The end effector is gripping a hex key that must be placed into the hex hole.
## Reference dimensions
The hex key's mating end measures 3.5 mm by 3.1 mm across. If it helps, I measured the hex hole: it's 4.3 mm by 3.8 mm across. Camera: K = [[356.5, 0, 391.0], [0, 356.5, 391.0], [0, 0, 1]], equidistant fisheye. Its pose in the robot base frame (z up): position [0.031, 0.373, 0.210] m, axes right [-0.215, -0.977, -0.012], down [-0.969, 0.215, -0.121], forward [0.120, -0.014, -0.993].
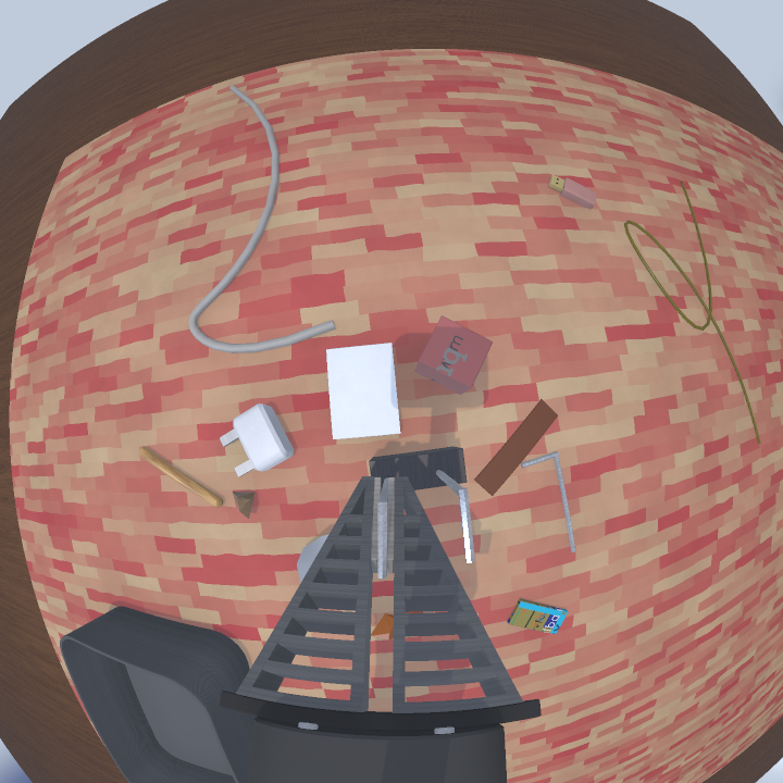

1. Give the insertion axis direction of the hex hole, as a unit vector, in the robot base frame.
[0.00, 0.00, -1.00]
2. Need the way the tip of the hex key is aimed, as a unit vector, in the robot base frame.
[-0.01, 0.00, -1.00]
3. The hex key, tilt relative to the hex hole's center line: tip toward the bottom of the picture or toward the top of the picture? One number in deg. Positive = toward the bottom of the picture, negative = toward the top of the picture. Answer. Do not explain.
0
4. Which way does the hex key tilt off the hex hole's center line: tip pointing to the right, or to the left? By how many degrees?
0°
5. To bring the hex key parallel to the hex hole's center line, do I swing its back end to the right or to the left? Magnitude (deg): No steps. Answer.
0°
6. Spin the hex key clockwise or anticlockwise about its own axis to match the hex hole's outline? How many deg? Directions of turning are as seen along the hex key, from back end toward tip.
Can't tell exactly from this view: somewhere between 16° clockwise and 23° anticlockwise. A closer look or another angle would help.
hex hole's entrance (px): [389, 479]
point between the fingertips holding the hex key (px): [385, 486]
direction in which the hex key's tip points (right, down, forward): [0.01, 0.13, 0.99]
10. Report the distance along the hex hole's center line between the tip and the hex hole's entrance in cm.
Unclear when looking along the axis: roughly 0.00 to 0.70 cm. A look from the side would settle it.
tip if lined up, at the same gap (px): [389, 479]
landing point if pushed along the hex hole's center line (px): [387, 480]
